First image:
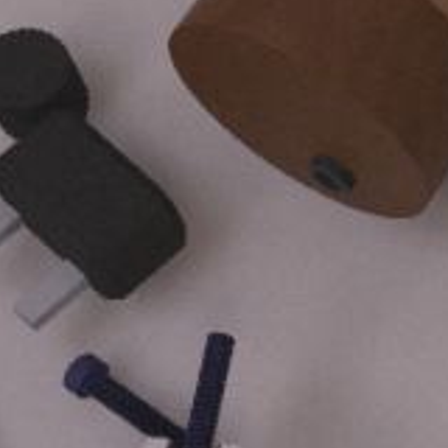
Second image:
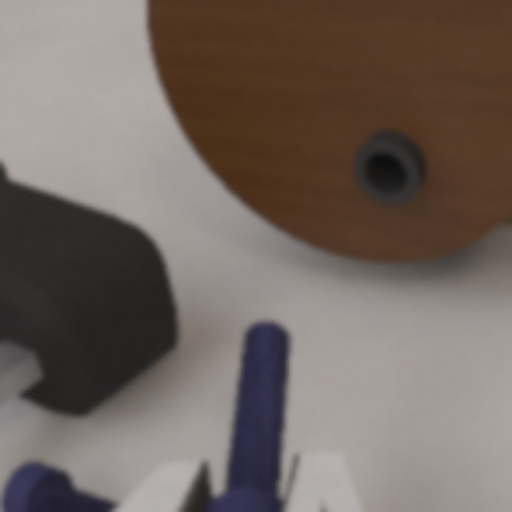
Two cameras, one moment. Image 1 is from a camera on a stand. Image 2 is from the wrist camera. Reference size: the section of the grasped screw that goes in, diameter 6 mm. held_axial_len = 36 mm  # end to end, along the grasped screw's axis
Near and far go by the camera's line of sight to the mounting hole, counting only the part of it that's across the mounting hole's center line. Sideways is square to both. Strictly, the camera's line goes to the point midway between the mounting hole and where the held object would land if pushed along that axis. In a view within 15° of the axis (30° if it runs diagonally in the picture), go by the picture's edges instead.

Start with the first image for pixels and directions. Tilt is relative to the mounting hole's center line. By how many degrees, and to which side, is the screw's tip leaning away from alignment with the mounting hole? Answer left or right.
20 degrees, left
